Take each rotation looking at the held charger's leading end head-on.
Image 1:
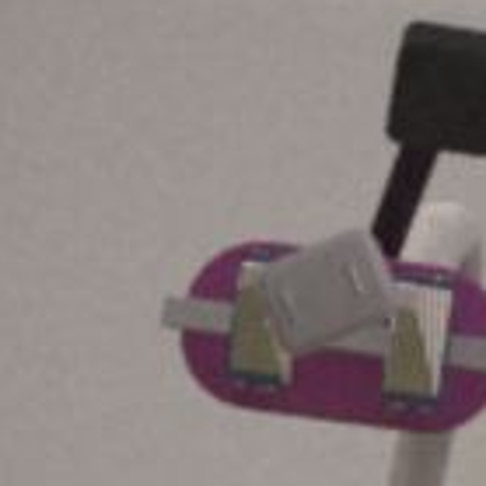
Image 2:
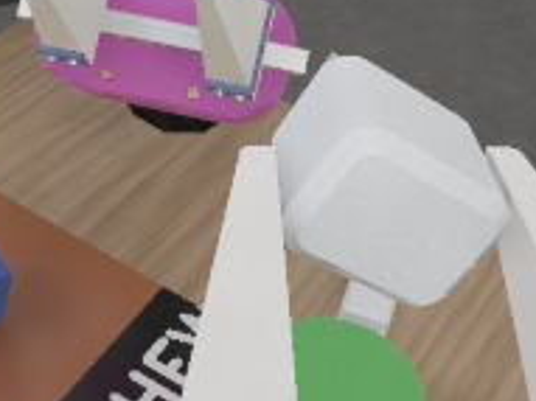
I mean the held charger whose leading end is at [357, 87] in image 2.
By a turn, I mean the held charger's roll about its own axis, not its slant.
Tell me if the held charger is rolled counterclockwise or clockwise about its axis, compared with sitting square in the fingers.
Counterclockwise
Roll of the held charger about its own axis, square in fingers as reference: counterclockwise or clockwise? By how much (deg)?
31 degrees counterclockwise
